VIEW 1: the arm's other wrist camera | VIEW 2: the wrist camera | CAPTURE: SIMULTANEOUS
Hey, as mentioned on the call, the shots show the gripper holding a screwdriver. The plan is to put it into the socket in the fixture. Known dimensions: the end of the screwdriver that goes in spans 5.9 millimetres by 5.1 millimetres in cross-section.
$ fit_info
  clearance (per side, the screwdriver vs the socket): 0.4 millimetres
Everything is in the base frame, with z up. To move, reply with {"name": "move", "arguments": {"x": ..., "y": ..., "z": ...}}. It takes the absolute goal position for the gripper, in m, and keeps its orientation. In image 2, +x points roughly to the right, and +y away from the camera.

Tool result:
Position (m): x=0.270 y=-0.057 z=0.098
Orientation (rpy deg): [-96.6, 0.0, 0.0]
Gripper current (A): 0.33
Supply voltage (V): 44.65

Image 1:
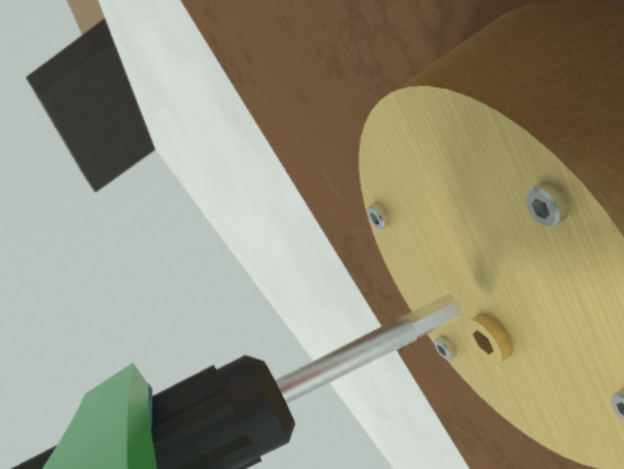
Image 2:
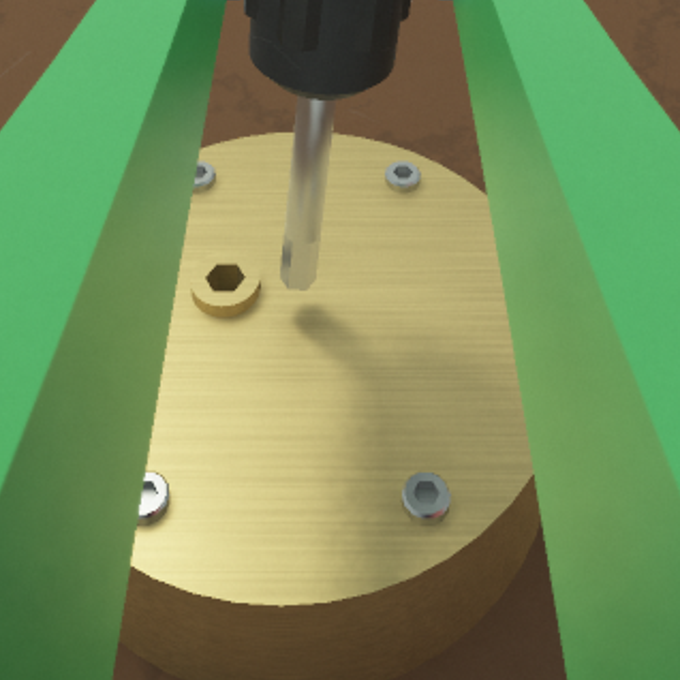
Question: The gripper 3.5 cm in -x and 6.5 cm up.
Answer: {"name": "move", "arguments": {"x": 0.235, "y": -0.057, "z": 0.163}}
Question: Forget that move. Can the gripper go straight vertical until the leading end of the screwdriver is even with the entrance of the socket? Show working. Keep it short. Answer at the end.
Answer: Now at x=0.270 y=-0.057 z=0.098
Move by x=0.000 y=0.000 z=-0.003
x: 0.270 + 0.000 = 0.270
y: -0.057 + 0.000 = -0.057
z: 0.098 - 0.003 = 0.095
Answer: {"name": "move", "arguments": {"x": 0.270, "y": -0.057, "z": 0.095}}
